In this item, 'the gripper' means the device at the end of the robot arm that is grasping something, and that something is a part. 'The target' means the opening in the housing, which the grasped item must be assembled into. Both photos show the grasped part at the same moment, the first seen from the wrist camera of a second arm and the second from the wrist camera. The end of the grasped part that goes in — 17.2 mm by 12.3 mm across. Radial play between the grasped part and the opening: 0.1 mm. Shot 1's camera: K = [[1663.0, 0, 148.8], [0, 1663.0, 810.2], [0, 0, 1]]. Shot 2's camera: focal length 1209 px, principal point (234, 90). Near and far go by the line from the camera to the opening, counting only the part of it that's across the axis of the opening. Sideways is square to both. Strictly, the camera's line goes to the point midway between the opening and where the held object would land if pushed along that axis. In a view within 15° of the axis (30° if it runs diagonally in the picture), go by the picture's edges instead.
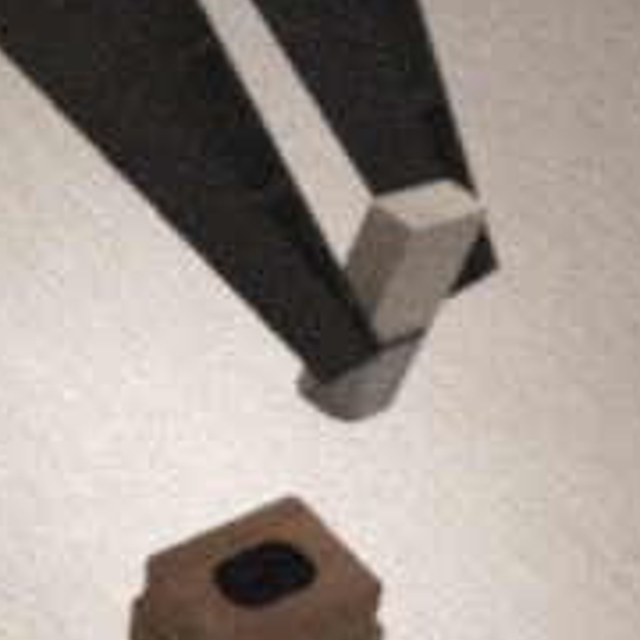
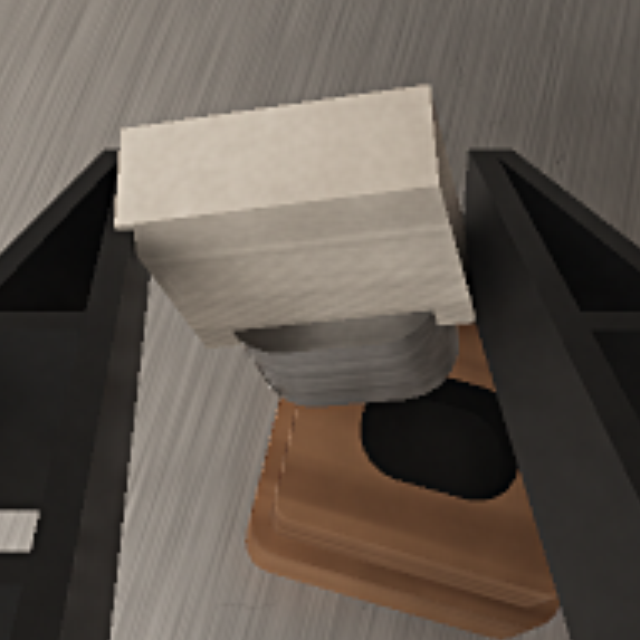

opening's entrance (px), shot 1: (264, 573)
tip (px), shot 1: (342, 396)
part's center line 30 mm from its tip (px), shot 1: (427, 214)
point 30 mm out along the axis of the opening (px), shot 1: (285, 432)
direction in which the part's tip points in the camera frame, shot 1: [-0.32, 0.68, 0.66]
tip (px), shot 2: (359, 338)
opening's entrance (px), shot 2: (441, 432)
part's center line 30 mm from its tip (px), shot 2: (276, 166)
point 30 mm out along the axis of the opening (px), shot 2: (507, 348)
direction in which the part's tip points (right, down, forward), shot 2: [0.27, 0.55, 0.79]
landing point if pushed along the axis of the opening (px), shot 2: (323, 423)
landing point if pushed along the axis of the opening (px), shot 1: (317, 536)
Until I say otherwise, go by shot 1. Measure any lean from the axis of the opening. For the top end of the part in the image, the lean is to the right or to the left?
right
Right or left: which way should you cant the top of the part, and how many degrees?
Left, 14 degrees
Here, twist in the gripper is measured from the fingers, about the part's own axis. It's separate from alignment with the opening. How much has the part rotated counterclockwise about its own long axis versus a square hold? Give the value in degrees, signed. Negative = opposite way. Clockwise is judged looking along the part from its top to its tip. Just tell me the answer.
-1
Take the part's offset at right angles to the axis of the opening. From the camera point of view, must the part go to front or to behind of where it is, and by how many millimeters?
To front, 10.4 mm
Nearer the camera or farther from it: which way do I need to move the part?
Nearer the camera.
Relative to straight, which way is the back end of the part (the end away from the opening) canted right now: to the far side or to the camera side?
Far side
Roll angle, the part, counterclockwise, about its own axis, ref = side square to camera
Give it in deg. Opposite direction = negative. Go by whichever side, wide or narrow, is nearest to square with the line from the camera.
-23
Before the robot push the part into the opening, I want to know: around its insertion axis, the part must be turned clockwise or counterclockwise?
Clockwise
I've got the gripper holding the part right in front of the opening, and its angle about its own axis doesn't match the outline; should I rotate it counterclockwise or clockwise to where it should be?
Rotate it 15° clockwise.
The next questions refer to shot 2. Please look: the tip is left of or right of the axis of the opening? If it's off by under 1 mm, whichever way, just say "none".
left
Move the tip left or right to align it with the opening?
right
